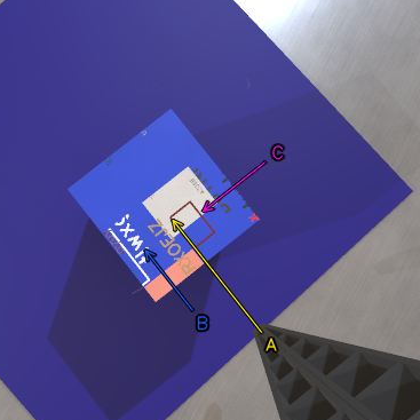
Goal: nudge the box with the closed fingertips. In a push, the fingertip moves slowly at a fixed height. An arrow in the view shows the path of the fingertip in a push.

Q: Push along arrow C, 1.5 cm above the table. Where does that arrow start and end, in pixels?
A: From (265, 162) to (203, 211)

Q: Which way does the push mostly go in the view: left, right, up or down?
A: left

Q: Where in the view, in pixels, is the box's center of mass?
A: (162, 209)

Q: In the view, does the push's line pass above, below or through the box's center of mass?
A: Below it

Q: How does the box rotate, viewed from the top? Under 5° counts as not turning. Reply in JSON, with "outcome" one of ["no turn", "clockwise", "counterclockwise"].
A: {"outcome": "clockwise"}
